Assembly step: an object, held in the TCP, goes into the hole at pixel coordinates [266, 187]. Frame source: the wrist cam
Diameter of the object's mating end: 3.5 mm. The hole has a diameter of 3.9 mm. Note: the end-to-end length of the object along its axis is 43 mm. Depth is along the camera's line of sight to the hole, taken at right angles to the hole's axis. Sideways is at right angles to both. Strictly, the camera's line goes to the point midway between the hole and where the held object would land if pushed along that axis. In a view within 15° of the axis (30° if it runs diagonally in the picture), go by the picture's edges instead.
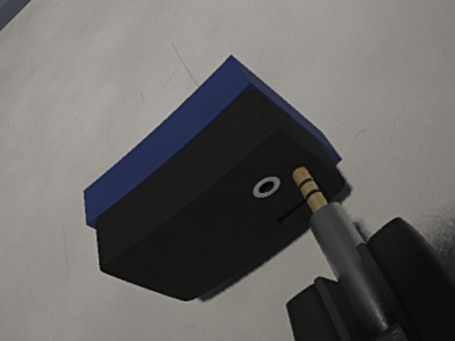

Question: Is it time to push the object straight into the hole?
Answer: No. Shift the object 8 mm left. Then guide it straight in.
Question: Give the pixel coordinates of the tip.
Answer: (298, 171)
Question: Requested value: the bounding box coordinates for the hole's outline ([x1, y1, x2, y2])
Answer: [258, 180, 274, 193]
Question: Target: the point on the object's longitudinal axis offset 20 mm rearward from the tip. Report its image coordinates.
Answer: (337, 236)
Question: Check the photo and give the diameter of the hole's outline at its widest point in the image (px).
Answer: 18
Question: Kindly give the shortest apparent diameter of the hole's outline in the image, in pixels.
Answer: 10
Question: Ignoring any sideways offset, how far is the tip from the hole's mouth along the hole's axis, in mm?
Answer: 1 mm
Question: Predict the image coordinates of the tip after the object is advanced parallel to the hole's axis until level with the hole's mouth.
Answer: (296, 168)
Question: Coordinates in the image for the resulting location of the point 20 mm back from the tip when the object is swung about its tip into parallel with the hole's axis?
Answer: (337, 236)
